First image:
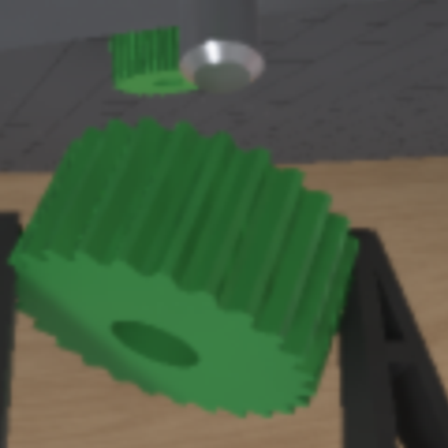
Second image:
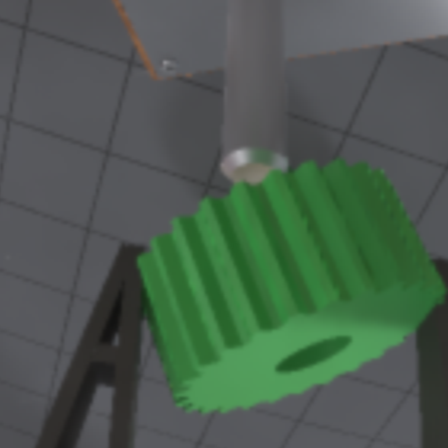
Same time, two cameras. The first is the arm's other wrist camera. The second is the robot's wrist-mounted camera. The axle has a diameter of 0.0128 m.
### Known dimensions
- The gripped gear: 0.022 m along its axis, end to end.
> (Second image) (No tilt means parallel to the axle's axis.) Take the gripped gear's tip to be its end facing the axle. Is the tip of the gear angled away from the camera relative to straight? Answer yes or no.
no
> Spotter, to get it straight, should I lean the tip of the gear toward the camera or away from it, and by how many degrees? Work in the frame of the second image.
Away from the camera, 4.2°
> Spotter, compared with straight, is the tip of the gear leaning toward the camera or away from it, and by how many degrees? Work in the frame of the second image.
Toward the camera, 4.2°
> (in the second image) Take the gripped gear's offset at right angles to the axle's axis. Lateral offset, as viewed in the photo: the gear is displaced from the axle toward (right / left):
Right
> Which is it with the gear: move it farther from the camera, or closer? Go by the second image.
Move it farther from the camera, 8.9 mm.
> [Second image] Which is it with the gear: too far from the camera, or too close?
Too close to the camera, 8.9 mm.
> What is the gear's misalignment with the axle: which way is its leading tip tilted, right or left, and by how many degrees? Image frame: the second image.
Left, 20.8 degrees
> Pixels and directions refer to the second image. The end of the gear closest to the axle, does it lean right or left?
It leans left.
